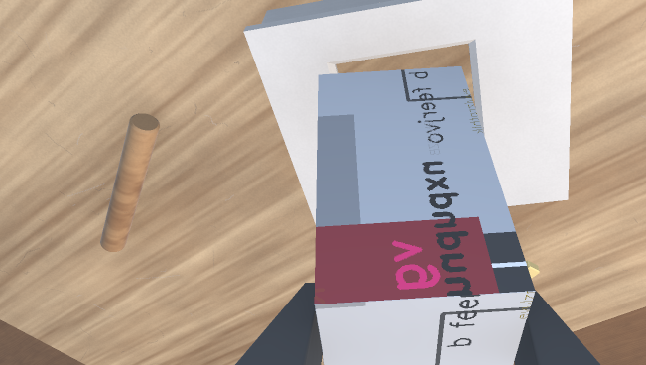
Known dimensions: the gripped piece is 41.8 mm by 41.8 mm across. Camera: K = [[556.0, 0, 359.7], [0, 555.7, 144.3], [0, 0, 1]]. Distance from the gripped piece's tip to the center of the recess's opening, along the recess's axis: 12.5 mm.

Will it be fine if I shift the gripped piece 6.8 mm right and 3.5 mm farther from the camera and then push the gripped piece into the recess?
No. Tilt the gripped piece's tail end 6° left and 4° closer to the camera, pivoting on its tip. Roll it 10° counterclockwise, as seen from its tail end. Then make that move, and push it straight in.
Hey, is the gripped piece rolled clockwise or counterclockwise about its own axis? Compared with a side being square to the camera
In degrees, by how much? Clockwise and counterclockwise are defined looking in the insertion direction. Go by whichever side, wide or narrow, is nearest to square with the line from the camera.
6° clockwise
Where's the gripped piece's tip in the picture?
[390, 125]
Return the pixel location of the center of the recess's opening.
[411, 111]
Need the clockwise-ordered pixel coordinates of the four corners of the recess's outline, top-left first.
[334, 67], [469, 45], [480, 152], [362, 167]
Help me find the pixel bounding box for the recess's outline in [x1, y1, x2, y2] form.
[334, 45, 480, 167]
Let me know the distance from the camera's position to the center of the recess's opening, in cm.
18.8 cm
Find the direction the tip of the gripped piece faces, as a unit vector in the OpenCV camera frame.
[-0.05, -0.66, 0.75]
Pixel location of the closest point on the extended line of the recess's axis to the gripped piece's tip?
[411, 134]
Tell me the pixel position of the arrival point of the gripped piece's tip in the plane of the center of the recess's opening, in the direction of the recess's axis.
[390, 103]
